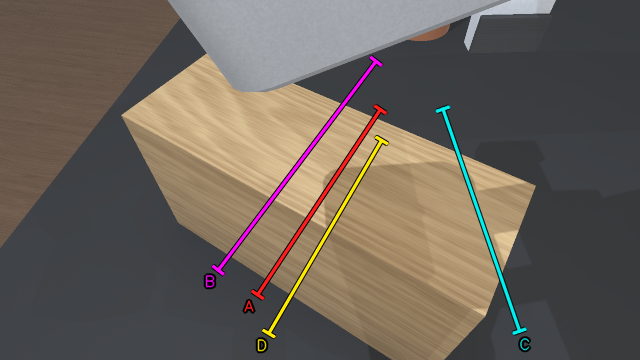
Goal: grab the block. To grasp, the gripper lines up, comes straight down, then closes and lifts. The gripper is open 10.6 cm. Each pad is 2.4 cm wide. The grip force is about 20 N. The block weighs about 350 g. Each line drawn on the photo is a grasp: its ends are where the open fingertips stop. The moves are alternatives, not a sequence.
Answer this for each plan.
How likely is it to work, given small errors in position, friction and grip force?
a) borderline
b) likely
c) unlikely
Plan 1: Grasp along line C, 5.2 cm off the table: c
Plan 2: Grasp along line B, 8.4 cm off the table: c
